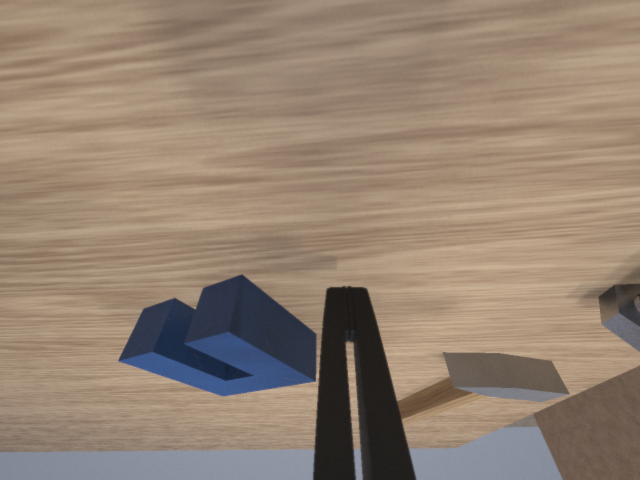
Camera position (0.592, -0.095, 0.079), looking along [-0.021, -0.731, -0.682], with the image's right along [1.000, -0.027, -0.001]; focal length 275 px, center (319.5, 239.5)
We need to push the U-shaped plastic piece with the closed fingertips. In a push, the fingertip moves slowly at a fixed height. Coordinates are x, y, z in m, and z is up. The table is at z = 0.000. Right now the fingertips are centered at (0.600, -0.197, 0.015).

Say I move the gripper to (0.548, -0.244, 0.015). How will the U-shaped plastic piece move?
It slides along with almost no turn.

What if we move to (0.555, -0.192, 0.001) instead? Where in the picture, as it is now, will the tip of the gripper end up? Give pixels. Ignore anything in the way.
(244, 262)

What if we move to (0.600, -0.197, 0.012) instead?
(345, 286)

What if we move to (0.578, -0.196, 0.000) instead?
(296, 264)

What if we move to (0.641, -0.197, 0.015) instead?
(442, 292)

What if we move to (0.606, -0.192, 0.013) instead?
(360, 282)
